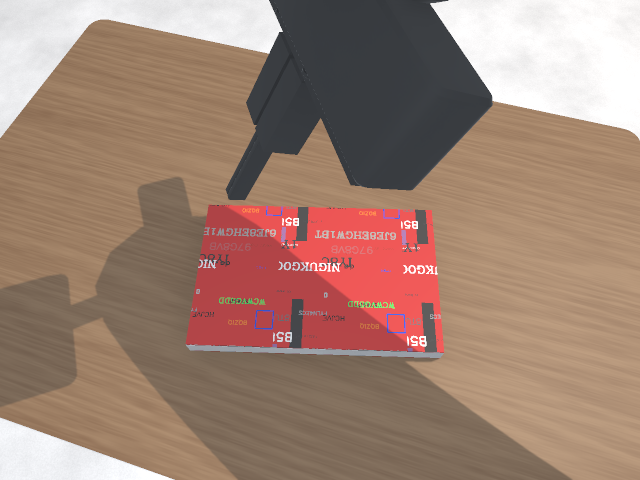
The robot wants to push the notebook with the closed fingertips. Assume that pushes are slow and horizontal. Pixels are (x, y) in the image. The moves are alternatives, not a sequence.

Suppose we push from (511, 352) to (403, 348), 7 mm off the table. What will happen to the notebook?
It slides, and turns clockwise by about 10° (seen from above).

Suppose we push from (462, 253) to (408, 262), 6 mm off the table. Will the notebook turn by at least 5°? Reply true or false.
false

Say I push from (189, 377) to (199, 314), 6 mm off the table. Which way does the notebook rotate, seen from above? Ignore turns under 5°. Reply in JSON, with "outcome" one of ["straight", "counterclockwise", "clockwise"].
{"outcome": "clockwise"}
